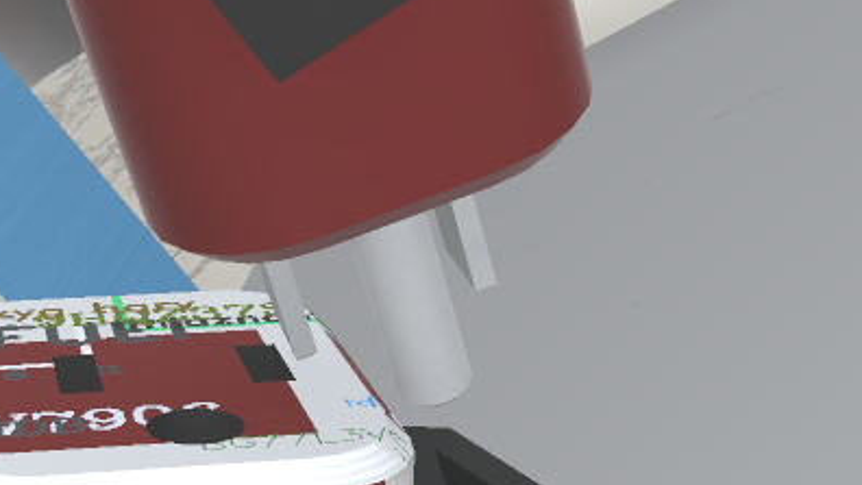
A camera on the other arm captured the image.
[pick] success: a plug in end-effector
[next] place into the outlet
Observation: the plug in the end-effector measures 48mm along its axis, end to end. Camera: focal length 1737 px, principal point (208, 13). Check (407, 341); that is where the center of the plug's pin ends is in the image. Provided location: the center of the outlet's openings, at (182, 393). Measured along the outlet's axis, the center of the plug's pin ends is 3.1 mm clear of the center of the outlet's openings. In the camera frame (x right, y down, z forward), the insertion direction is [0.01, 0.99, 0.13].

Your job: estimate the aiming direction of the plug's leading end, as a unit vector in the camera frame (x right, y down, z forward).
[0.29, 0.89, 0.36]

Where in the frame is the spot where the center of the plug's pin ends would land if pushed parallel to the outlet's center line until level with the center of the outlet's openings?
(407, 387)

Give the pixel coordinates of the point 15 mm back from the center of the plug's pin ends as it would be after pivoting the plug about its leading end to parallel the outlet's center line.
(409, 113)

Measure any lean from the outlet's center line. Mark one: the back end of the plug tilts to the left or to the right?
left

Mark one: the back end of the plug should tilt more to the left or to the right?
right

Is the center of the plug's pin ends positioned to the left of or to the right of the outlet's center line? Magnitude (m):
0.0146 m right

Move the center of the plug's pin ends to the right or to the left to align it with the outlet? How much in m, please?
0.0146 m left

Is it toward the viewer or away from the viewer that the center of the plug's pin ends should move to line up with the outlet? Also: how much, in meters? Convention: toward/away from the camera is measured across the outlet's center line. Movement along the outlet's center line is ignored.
0.0017 m toward

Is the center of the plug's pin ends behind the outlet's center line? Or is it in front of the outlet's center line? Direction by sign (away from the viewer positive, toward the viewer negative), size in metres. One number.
0.0017

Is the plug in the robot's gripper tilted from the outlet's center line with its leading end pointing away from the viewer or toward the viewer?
away
